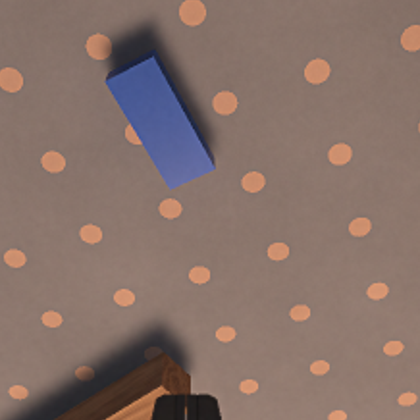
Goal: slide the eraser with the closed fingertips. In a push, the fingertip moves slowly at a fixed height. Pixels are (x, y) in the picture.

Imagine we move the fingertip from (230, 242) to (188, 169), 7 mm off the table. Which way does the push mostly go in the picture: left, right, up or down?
up

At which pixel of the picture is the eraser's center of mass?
(162, 121)

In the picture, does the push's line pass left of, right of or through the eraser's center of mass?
Through it

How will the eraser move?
It slides along with almost no turn.
